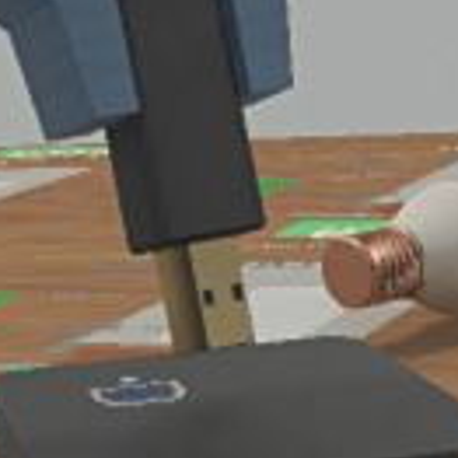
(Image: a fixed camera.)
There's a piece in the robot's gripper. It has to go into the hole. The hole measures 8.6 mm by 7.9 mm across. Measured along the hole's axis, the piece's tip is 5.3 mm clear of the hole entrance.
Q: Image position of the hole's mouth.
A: [140, 394]
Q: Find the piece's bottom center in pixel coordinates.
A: [220, 349]
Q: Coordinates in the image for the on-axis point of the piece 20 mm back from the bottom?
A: [183, 172]
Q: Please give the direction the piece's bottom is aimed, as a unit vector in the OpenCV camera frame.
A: [0.19, 0.97, -0.12]
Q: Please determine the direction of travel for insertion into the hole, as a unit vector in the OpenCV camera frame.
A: [0.08, 0.99, 0.09]
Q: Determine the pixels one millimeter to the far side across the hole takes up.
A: 1.9
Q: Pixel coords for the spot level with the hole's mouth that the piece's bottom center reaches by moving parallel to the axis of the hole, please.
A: [223, 396]
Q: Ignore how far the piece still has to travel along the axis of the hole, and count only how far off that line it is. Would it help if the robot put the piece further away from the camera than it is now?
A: Yes
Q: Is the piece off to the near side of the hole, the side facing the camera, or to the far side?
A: near
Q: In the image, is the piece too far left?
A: No
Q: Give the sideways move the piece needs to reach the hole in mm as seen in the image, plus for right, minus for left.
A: -9 mm
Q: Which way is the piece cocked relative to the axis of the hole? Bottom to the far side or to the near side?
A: near side
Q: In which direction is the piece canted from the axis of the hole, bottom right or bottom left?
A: right
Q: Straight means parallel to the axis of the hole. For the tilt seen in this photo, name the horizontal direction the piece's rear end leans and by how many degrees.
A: Left, 7°
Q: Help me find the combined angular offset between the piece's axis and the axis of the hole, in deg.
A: 13 degrees
